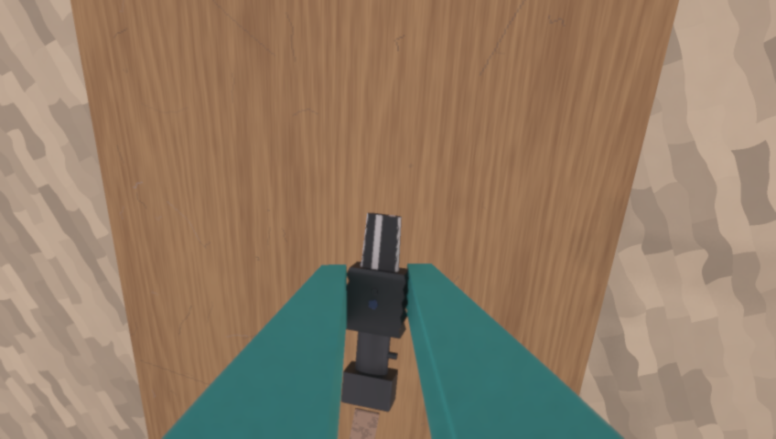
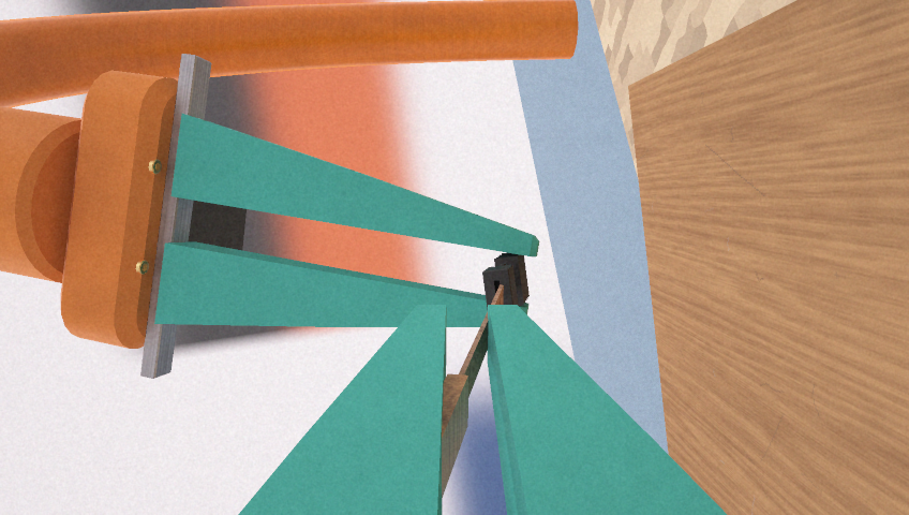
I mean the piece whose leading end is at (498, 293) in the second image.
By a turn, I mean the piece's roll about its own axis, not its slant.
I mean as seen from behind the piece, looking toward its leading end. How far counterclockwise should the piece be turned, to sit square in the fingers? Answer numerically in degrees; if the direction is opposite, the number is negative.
+16

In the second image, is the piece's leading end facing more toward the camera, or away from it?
toward

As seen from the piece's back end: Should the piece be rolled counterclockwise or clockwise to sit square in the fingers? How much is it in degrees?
counterclockwise, 16°
